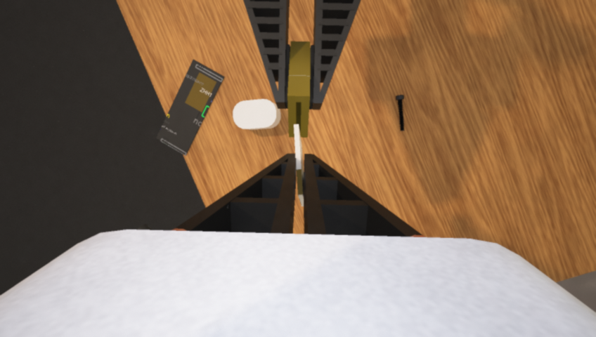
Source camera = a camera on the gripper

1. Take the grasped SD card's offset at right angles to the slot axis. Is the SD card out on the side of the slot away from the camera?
No

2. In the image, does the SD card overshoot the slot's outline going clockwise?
No.

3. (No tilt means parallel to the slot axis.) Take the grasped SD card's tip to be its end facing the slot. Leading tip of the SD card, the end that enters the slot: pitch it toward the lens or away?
Away

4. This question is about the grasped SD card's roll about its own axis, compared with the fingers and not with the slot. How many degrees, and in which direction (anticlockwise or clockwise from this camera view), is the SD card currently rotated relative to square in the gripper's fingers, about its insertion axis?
4°, anticlockwise

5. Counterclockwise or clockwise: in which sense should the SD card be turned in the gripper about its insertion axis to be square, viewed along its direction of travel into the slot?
Clockwise

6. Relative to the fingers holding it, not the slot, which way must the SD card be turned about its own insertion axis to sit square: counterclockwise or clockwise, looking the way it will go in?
Clockwise

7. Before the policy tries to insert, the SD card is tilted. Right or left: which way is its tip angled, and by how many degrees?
Left, 5 degrees
